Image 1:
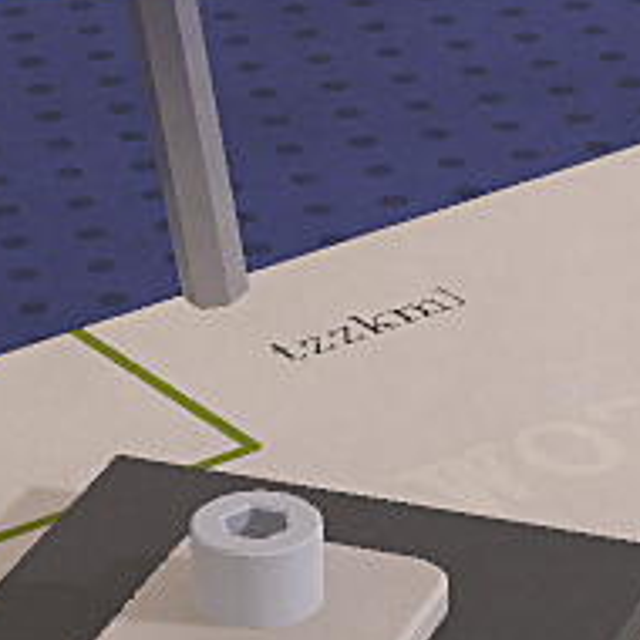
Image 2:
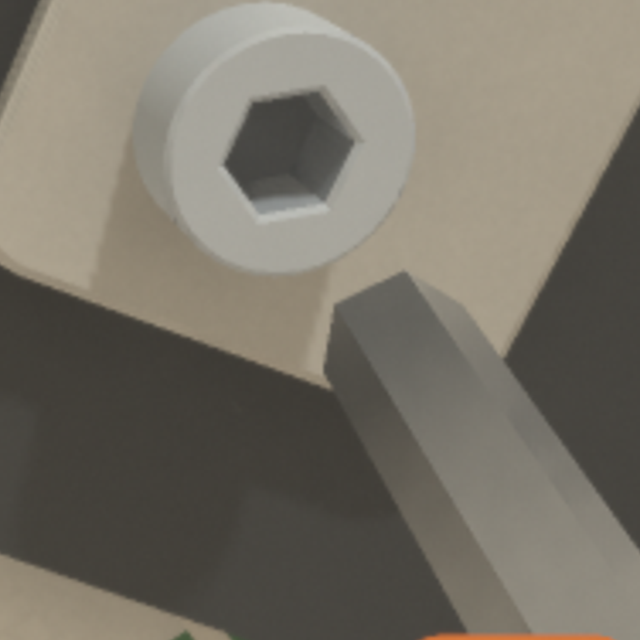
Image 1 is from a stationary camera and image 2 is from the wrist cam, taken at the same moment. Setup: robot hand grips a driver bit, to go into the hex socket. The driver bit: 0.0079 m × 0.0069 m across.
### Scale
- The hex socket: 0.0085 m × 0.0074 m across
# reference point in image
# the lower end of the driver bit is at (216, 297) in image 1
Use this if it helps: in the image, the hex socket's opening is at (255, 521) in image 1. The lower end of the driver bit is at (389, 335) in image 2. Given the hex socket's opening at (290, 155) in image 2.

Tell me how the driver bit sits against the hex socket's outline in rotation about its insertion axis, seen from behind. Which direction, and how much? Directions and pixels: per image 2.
Counterclockwise, 19.8 degrees
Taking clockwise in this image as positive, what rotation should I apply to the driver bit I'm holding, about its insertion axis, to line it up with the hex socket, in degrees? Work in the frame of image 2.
+19.8°
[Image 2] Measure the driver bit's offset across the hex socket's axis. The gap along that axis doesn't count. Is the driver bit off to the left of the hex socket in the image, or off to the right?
It's off to the left.
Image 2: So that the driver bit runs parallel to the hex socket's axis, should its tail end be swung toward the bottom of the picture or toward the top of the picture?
up
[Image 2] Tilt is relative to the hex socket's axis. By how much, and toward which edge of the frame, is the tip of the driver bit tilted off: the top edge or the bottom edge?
7.8° toward the top edge
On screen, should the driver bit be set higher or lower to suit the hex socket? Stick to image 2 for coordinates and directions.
higher
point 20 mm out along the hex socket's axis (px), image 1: (250, 373)
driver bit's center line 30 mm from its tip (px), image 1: (171, 56)
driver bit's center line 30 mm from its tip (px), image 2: (564, 611)
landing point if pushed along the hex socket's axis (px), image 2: (258, 213)
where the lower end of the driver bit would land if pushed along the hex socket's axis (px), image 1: (225, 514)
